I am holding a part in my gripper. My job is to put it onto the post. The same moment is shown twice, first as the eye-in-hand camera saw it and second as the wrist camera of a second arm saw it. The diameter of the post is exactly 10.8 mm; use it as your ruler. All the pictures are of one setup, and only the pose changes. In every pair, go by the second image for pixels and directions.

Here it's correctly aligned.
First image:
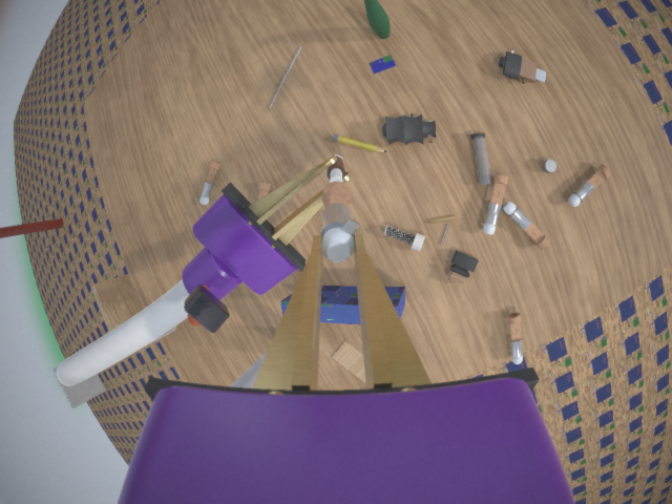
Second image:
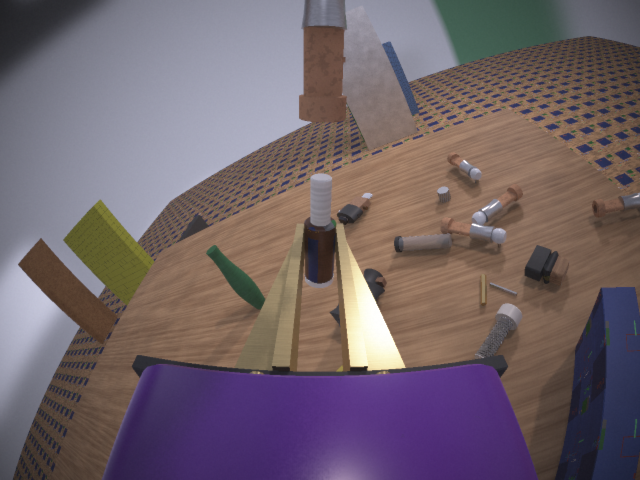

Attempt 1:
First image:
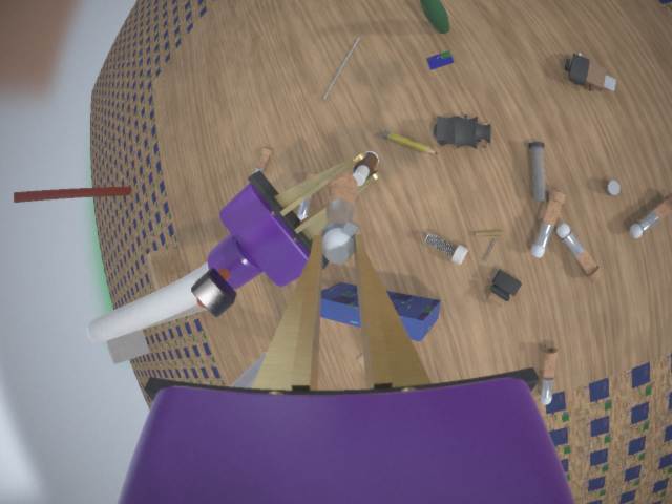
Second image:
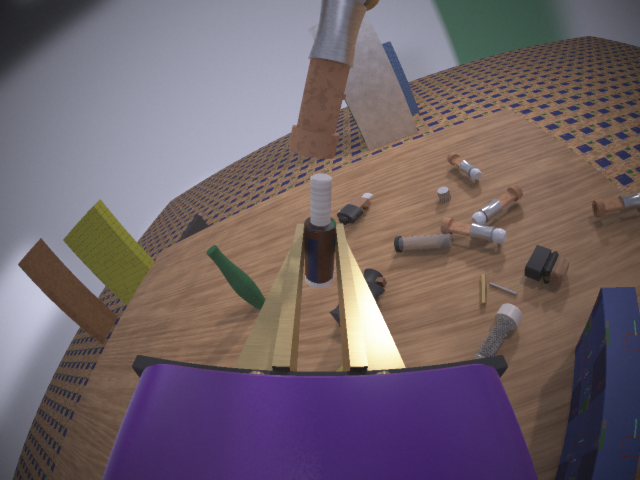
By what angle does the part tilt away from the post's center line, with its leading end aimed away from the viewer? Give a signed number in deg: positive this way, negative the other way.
-5
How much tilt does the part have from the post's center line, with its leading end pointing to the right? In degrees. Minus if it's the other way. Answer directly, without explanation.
-11
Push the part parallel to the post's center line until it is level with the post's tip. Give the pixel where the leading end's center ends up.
(311, 181)
